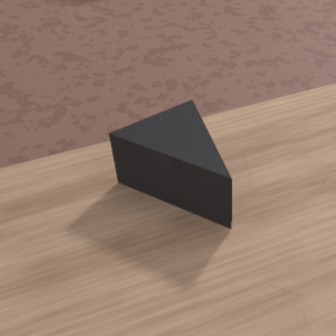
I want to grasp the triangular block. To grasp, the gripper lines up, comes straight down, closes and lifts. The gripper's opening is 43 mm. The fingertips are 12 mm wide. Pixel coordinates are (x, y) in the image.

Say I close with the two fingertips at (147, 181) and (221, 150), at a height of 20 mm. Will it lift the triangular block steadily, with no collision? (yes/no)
yes
